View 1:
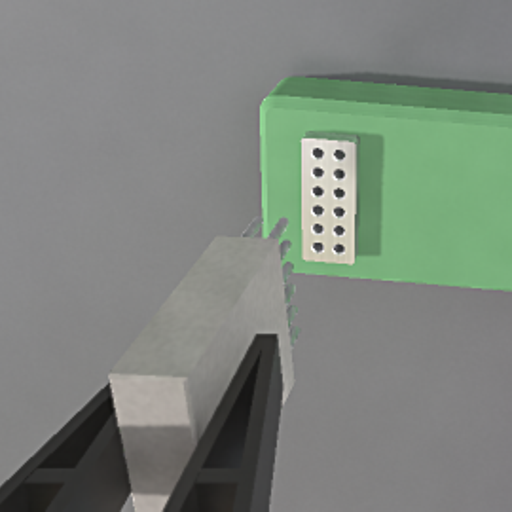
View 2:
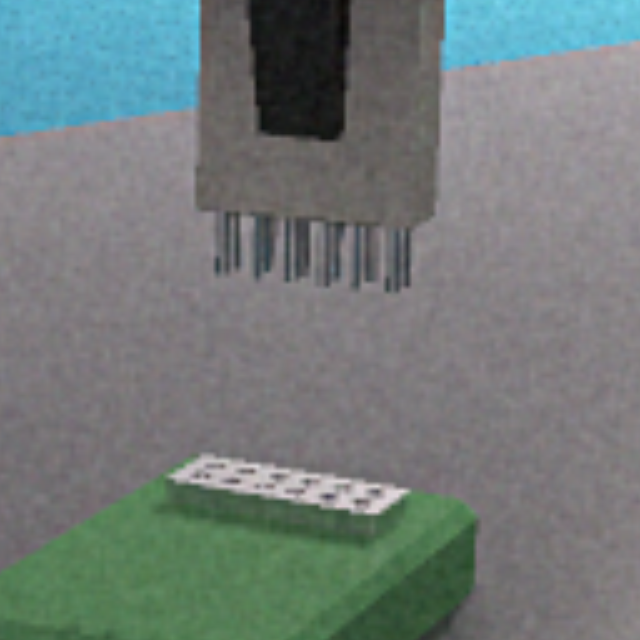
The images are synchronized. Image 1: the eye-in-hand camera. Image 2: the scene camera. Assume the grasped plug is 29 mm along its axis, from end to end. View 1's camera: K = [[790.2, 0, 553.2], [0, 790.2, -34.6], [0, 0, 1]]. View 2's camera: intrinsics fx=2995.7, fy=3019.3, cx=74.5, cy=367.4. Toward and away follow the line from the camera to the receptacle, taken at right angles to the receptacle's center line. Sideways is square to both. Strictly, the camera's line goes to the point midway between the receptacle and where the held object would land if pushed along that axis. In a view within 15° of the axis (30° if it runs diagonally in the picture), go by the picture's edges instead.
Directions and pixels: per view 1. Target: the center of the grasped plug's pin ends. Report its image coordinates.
x=277, y=276

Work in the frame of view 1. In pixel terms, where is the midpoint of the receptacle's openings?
x=328, y=202

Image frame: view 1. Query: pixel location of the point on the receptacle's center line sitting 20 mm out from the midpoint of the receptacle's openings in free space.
x=284, y=282

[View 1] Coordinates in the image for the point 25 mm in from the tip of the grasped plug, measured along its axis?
x=184, y=429

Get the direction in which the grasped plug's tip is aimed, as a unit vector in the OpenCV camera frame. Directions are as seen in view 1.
[0.07, -0.28, 0.96]

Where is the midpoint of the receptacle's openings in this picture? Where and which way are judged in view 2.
x=287, y=484

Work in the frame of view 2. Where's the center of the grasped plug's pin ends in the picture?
x=312, y=279

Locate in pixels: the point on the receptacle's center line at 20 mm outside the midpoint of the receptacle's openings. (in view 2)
x=293, y=289

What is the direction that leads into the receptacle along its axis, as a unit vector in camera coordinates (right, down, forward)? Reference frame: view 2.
[-0.01, 0.96, 0.27]

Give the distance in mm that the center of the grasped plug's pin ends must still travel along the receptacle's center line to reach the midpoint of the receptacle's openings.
21.0 mm

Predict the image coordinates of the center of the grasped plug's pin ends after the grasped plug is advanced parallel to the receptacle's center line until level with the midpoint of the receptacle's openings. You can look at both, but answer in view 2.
x=305, y=485

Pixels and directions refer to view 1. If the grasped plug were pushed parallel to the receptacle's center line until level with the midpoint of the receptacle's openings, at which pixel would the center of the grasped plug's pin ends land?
x=324, y=192

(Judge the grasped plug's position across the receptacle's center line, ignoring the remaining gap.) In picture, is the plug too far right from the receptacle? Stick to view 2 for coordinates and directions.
Yes

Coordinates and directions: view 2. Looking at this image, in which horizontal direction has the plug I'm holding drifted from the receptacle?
To the right.

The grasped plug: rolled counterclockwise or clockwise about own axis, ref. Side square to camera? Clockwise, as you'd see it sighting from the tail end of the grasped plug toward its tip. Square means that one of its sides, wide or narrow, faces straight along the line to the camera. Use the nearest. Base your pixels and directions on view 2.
Clockwise

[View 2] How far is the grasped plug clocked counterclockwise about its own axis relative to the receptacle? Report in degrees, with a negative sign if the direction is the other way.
+4

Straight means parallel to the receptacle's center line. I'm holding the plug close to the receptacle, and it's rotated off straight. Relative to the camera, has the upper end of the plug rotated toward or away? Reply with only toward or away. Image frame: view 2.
away

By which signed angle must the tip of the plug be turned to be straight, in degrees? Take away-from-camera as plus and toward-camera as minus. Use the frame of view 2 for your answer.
+2°
